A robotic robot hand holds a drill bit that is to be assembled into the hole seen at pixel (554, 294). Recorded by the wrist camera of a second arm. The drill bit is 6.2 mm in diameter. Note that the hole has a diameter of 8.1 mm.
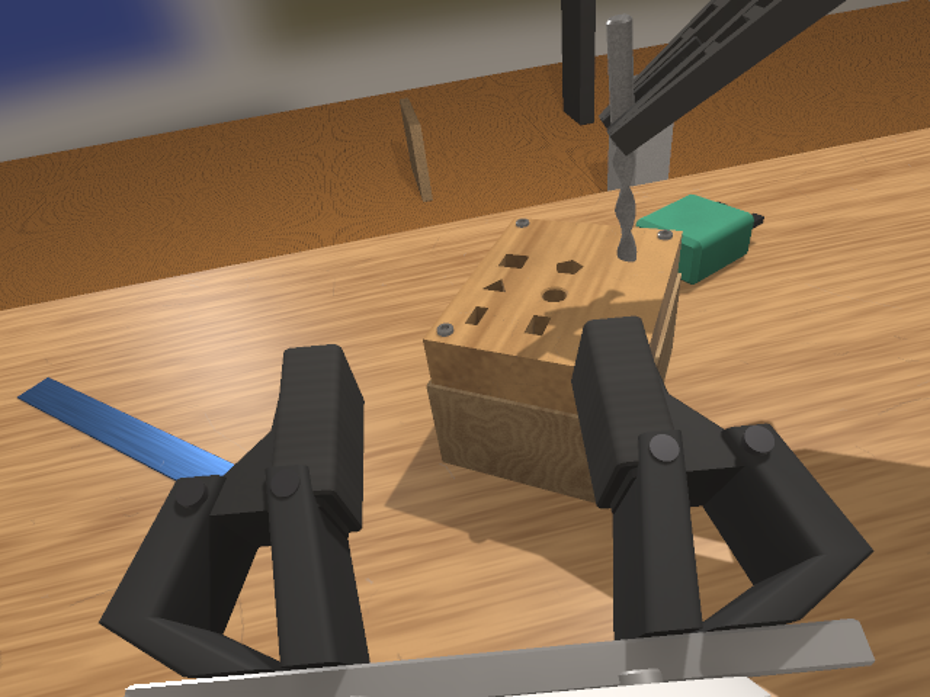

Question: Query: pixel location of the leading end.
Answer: (626,258)
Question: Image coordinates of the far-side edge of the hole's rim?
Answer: (555,287)
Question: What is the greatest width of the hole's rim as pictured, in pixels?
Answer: 25
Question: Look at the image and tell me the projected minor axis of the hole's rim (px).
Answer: 13
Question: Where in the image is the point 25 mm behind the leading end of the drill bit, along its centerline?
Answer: (624,188)
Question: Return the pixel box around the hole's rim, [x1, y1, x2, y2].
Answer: [542, 287, 566, 301]
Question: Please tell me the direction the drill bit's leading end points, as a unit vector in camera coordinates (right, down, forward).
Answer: [0.21, 0.74, 0.64]
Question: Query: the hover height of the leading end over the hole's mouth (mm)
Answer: 11
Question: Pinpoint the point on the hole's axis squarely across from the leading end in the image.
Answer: (553,267)
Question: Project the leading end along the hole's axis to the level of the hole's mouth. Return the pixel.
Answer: (625,286)
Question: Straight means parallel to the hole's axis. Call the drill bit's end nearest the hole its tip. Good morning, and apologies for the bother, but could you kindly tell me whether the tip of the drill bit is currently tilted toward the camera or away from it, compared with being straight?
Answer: Away
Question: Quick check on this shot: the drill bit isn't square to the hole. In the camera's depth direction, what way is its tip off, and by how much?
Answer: Away from the camera, 5°
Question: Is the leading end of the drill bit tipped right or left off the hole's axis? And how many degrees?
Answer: 4° right
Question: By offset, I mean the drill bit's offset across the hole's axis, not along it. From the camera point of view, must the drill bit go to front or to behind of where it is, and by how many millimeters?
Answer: To front, 5 mm
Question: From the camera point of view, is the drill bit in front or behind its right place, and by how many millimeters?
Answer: Behind, 5 mm
